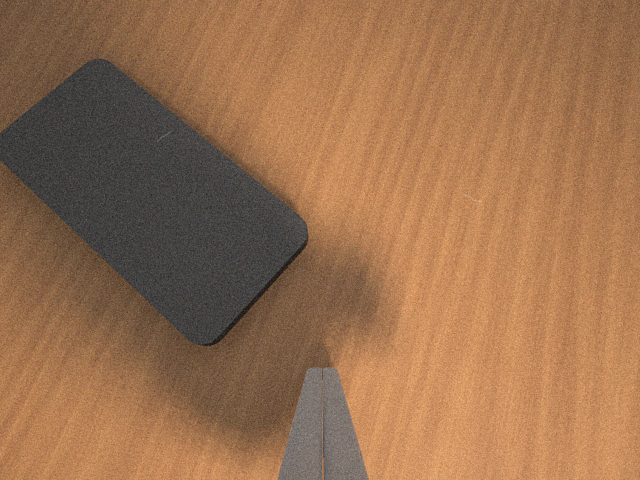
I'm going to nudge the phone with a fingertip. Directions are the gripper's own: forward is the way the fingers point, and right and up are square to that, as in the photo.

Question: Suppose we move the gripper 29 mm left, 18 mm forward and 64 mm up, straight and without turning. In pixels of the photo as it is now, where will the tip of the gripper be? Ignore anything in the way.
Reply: [242, 202]

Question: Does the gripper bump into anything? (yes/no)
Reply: no
